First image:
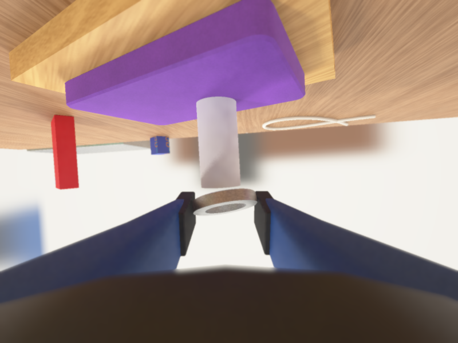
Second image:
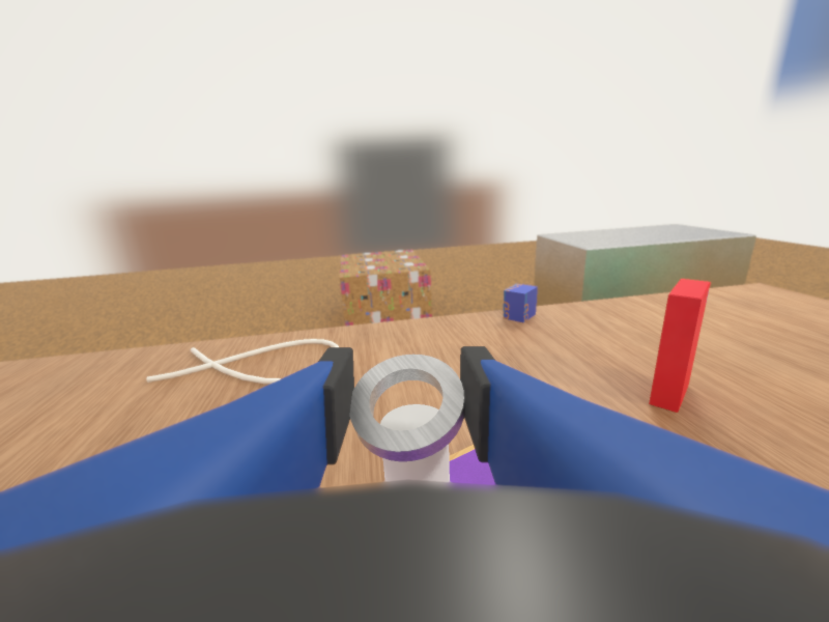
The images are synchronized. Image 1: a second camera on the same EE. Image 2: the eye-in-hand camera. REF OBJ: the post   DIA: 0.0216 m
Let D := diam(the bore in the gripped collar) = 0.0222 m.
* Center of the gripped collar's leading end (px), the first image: x=224, y=198
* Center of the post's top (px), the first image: x=220, y=186
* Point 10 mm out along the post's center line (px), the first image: x=222, y=204
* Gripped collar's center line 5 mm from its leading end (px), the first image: x=225, y=207
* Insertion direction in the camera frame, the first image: [-0.06, -1.00, -0.02]
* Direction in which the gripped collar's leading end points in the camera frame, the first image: [-0.17, -0.93, 0.33]
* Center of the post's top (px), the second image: x=414, y=423
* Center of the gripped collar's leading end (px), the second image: x=408, y=408
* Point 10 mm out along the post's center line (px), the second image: x=412, y=396
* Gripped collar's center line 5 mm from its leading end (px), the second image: x=406, y=399
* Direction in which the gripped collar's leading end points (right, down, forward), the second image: [0.15, 0.75, 0.64]
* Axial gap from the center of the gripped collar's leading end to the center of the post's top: 6 mm
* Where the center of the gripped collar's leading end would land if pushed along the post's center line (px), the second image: x=410, y=426
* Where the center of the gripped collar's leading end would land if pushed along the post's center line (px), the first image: x=223, y=186
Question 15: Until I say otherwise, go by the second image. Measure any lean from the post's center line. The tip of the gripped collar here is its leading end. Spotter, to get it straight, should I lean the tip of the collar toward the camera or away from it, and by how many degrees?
Toward the camera, 21°
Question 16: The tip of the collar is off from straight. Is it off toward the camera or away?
away
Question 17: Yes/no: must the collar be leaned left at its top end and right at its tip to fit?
no
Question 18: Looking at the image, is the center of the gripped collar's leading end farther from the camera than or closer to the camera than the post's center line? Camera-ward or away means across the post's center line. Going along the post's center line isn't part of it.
Closer
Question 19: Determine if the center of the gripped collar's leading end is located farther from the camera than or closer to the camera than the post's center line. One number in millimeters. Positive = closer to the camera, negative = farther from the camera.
1
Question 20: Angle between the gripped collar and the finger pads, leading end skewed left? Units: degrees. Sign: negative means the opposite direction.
-9
